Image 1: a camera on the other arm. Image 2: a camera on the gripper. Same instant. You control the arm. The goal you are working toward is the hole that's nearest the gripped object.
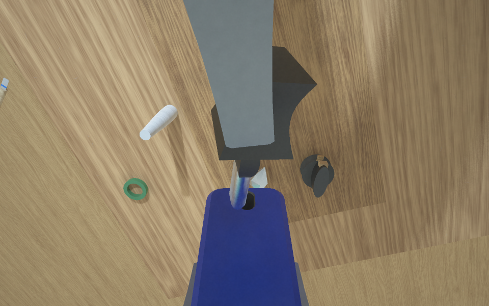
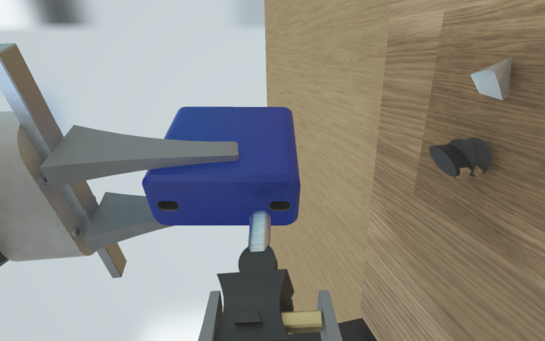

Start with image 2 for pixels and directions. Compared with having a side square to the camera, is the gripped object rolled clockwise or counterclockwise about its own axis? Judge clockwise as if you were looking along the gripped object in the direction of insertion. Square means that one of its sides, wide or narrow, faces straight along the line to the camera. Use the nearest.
Counterclockwise
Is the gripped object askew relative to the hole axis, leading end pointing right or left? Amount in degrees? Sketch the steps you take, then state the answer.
Leading end at (260, 213)
30 mm back along its center line: (257, 281)
If it were straight, that would be at (258, 275)
The difference has a component of 0.9 px left
At about 2.76 px/mm, that's 0.9 / 2.76 = 0.3 mm
Its tail end leans asin(0.3 / 30) = 1° that way, so its leading end points right
So: Right, 1°
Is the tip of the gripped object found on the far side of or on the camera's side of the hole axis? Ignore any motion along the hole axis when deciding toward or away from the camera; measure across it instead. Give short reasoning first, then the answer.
Image 2: leading end at (260, 213), hole at (280, 206)
Image 1: leading end at (236, 202), hole at (247, 200)
Let g be the gap along the axis, d the offset away from image 2's camera, and s the offset to the right in image 2
s ≈ -8.7 mm
In image 2 it looks 3.0 mm out along the axis: 0.72 g + 0.7 d + 0.03 s = 3.0
In image 1 it looks -3.9 mm across the axis (right is positive): 1.0 d = -3.9
Solving: g = 8.3 mm, d = -3.9 mm
So: Camera's side
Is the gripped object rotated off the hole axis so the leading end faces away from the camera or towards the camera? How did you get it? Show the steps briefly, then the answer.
Leading end at (260, 213)
30 mm back along its center line: (257, 281)
If it were straight, that would be at (258, 275)
The difference has a component of 6.4 px away from the camera
At about 1.53 px/mm, that's 6.4 / 1.53 = 4.2 mm
Its tail end leans asin(4.2 / 30) = 8° that way, so its leading end points towards the camera
So: Towards
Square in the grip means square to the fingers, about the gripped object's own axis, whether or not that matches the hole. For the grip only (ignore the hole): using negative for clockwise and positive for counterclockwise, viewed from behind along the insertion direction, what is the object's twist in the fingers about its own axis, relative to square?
10°
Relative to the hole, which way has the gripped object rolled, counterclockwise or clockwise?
Counterclockwise
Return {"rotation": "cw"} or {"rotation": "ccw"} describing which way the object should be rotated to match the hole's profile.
{"rotation": "cw"}
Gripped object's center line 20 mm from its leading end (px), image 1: (243, 160)
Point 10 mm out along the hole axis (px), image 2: (280, 222)
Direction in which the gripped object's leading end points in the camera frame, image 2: [0.01, -0.73, 0.68]
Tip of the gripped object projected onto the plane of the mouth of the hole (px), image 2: (261, 200)
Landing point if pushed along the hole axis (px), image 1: (237, 217)
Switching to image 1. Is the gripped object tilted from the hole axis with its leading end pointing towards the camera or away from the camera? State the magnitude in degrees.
Away, 1°
